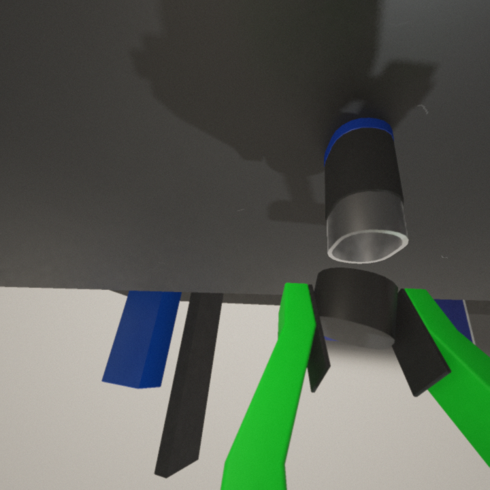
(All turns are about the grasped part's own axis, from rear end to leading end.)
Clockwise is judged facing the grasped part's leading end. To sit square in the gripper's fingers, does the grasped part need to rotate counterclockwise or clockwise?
counterclockwise
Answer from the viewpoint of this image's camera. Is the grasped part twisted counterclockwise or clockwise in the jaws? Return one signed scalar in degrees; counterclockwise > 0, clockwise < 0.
+19
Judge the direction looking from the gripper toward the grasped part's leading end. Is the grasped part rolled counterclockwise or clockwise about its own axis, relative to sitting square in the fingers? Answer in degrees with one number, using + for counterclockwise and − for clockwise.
+19
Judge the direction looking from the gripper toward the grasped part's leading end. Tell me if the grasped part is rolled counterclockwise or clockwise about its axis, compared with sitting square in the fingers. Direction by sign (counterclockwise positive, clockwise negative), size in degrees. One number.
+19
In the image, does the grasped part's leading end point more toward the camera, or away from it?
away
